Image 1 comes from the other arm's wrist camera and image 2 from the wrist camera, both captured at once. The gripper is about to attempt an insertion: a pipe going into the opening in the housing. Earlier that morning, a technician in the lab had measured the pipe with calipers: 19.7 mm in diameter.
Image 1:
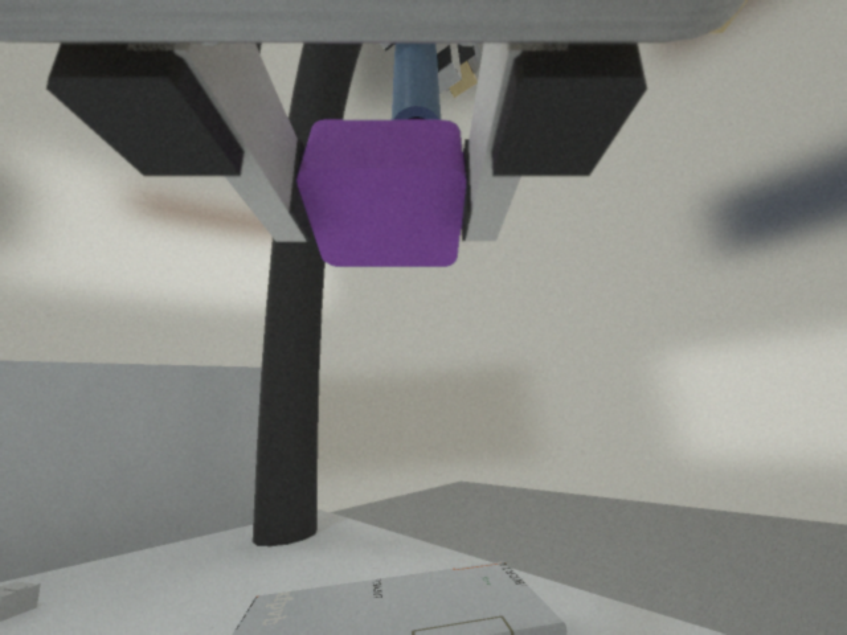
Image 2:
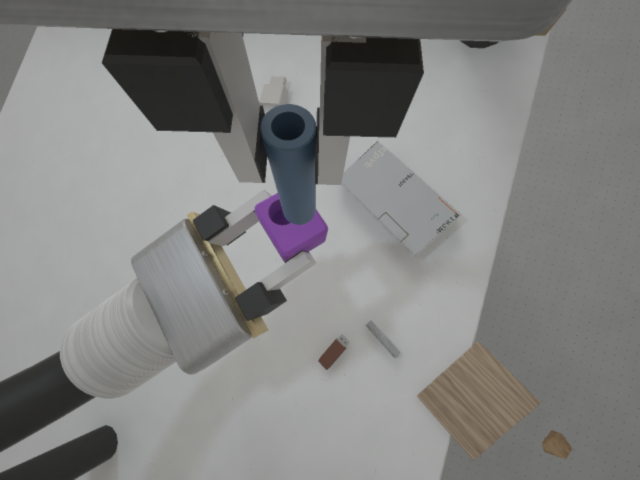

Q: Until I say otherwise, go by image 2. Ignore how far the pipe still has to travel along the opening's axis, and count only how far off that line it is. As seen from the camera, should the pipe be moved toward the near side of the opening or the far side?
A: far
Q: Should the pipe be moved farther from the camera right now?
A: Yes
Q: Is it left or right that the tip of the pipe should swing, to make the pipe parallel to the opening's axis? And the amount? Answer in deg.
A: left, 2 degrees
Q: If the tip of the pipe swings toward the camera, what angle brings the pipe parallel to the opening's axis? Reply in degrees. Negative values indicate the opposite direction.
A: 0
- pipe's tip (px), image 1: (416, 131)
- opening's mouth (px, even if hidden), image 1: (369, 165)
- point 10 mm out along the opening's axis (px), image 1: (371, 147)
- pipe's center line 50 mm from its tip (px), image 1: (415, 66)
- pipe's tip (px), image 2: (299, 209)
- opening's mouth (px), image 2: (282, 211)
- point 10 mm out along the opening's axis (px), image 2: (281, 206)
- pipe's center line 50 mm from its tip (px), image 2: (293, 164)
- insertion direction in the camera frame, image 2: [-0.05, 0.28, 0.96]
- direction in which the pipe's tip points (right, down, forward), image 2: [-0.02, 0.29, 0.96]
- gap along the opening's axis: 0.0287 m
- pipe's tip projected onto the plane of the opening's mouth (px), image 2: (300, 225)
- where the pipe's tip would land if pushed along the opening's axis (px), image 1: (415, 179)
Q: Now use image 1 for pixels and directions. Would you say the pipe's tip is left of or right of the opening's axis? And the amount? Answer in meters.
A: right, 0.0158 m
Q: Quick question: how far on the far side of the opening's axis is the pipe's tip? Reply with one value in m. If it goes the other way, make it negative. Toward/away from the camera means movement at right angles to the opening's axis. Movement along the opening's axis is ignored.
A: 0.0034
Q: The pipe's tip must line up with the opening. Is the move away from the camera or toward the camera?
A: toward
